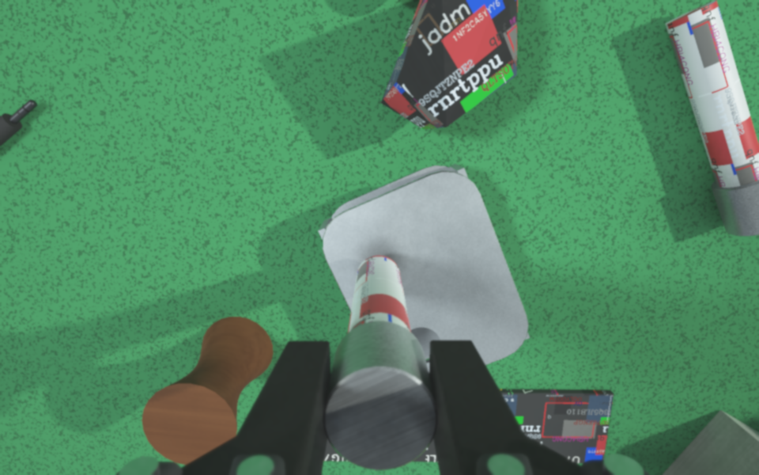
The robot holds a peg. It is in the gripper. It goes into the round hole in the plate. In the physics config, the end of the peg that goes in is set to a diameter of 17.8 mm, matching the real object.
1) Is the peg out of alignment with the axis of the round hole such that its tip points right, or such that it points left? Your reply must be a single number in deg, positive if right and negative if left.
0
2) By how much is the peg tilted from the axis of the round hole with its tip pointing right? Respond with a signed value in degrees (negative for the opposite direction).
0
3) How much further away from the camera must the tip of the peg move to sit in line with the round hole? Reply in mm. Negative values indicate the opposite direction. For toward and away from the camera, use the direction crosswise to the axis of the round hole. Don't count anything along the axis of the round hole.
38.6
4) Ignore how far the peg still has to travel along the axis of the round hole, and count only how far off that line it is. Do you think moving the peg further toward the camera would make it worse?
Yes
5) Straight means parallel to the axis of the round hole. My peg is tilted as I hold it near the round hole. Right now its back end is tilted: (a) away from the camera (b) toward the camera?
b
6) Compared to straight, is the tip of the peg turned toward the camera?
No
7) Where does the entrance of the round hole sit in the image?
(421, 345)
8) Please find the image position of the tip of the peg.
(378, 276)
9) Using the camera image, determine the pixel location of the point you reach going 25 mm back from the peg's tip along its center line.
(378, 296)
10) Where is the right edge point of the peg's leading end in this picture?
(400, 273)
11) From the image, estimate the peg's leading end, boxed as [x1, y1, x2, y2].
[356, 255, 400, 297]
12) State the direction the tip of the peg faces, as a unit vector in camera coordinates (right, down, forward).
[0.00, -0.20, 0.98]
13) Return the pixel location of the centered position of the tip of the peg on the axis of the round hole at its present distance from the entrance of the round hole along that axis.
(423, 357)
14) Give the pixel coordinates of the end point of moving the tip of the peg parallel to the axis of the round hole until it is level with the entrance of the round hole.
(378, 268)
